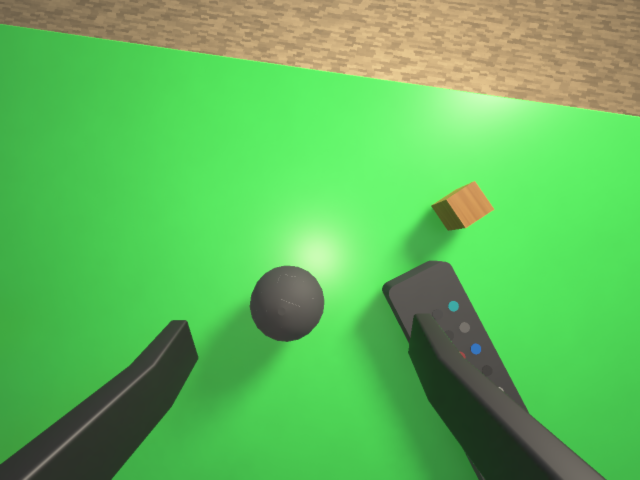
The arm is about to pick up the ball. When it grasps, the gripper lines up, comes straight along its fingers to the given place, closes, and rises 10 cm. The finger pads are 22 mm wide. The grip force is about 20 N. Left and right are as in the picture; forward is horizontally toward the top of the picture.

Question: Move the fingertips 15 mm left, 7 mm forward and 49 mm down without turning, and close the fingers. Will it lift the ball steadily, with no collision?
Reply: Yes.

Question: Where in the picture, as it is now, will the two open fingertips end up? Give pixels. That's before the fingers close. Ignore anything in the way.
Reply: [211, 299] and [358, 295]

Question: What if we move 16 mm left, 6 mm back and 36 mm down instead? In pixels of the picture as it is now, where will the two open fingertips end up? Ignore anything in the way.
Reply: [199, 327] and [359, 323]

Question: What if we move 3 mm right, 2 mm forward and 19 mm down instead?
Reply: [218, 322] and [402, 317]

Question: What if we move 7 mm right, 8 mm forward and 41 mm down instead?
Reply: [242, 301] and [397, 297]
